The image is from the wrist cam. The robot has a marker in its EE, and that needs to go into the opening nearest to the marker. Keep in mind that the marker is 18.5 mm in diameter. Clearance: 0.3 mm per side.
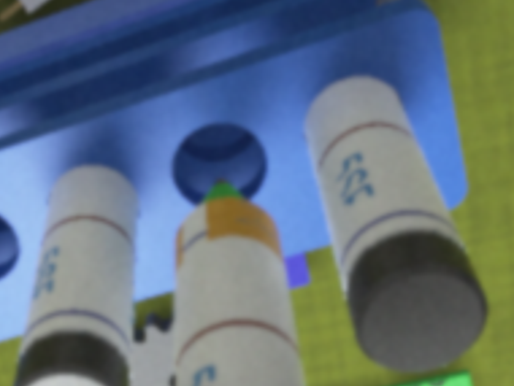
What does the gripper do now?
It's lined up and straight, so guide it straight in.
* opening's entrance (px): (219, 168)
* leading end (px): (221, 181)
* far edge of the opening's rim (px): (223, 211)
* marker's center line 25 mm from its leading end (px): (227, 246)
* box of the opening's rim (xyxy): [171, 122, 267, 211]
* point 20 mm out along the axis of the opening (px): (223, 216)
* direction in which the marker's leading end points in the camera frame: [0.04, -0.63, 0.78]
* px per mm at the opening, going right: 5.1
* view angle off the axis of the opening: 26°
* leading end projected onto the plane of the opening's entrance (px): (220, 167)
